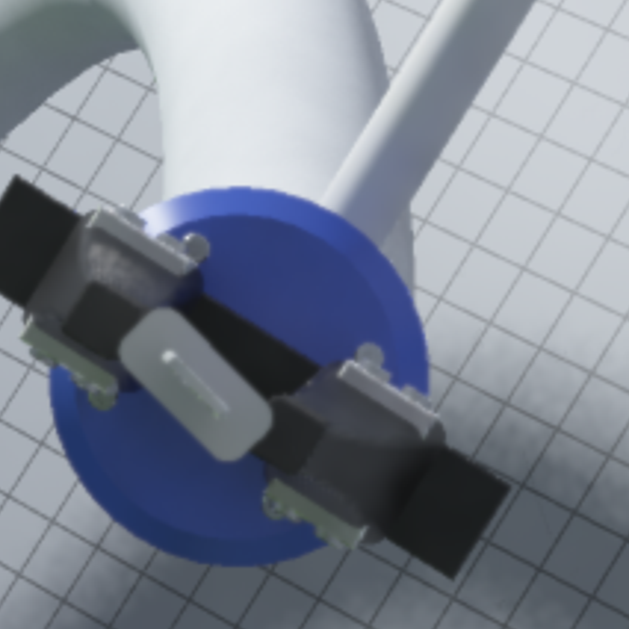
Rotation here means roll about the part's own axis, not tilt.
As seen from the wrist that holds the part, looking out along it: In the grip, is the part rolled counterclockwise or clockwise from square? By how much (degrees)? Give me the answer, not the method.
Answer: Counterclockwise, 13 degrees
